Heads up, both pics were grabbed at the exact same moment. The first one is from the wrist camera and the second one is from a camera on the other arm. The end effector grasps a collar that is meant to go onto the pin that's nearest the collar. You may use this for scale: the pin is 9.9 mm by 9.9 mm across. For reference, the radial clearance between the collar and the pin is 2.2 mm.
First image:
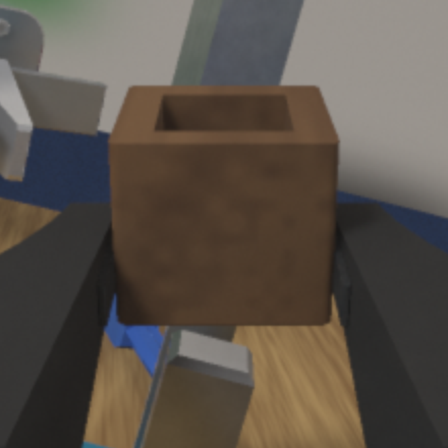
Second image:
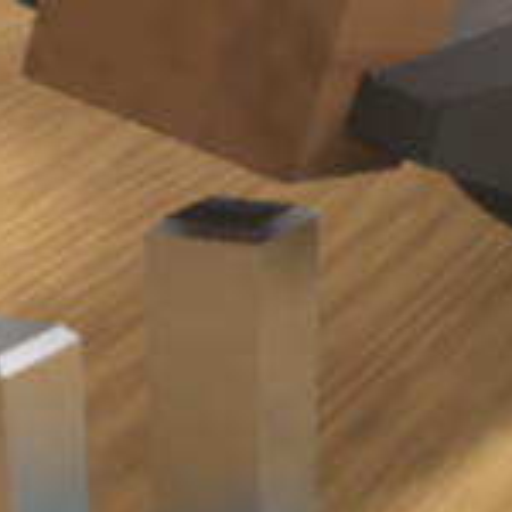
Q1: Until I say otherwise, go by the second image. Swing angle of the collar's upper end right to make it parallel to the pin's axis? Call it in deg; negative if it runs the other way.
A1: -18
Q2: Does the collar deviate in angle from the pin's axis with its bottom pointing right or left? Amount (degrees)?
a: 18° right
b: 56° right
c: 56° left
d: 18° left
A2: d
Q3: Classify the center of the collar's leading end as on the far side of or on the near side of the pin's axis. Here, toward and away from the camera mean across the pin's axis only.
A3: near side
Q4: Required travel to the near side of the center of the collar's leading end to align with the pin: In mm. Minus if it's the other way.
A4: -4
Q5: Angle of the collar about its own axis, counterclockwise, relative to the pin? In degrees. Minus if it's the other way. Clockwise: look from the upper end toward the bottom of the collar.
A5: 2
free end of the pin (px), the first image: [213, 350]
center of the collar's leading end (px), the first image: [223, 278]
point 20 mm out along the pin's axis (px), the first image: [262, 184]
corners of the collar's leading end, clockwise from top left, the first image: [135, 238], [312, 238], [332, 327], [115, 327]
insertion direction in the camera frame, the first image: [-0.27, 0.95, 0.18]
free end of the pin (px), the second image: [230, 211]
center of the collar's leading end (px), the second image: [215, 123]
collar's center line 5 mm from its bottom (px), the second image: [235, 56]
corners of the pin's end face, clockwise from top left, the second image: [160, 218], [210, 195], [300, 204], [252, 228]
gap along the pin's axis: 7 mm
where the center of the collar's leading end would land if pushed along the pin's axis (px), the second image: [217, 224]
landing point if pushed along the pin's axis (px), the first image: [207, 336]
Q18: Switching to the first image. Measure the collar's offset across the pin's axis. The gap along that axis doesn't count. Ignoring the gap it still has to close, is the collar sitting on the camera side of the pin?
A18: No
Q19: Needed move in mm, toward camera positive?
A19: 4 mm
